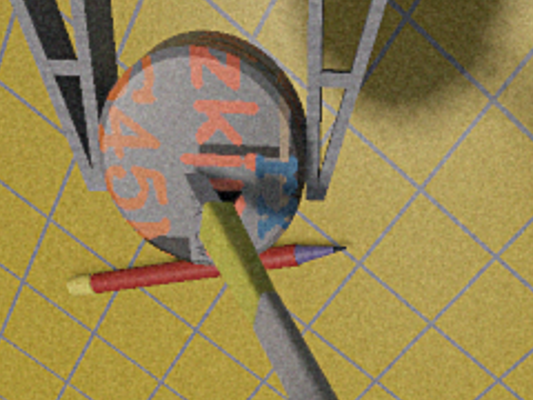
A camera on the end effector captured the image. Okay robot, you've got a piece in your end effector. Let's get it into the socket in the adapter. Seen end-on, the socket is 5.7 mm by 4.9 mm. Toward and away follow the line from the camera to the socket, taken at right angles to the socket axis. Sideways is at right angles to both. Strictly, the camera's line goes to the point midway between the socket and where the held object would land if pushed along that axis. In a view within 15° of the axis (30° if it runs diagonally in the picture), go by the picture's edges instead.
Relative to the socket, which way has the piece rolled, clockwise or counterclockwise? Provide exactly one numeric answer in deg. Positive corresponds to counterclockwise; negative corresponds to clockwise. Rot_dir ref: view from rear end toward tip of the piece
-11
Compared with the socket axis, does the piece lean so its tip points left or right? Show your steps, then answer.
Tip at (193, 179)
50 mm back along its center line: (280, 338)
If it were straight, that would be at (140, 283)
The difference has a component of 152.1 px right
At about 6.43 px/mm, that's 152.1 / 6.43 = 23.7 mm
Its rear end leans asin(23.7 / 50) = 28° that way, so its tip points left
Final answer: left
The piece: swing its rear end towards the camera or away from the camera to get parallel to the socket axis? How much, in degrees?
towards, 1 degree
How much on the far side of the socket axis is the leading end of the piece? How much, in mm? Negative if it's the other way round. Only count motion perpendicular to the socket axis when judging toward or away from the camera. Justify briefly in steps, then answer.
Tip at (193, 179), socket at (227, 199)
Gap along the axis ≈ 2.4 mm
Pushed straight in, it lands at (195, 176)
Its miss has a component of 4.4 px towards the camera
Scale that way ≈ 4.74 px/mm
Offset = 4.4 / 4.74 = 0.9 mm
Final answer: -0.9
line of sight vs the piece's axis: 33 degrees
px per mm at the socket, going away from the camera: 4.7
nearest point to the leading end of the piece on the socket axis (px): (226, 203)
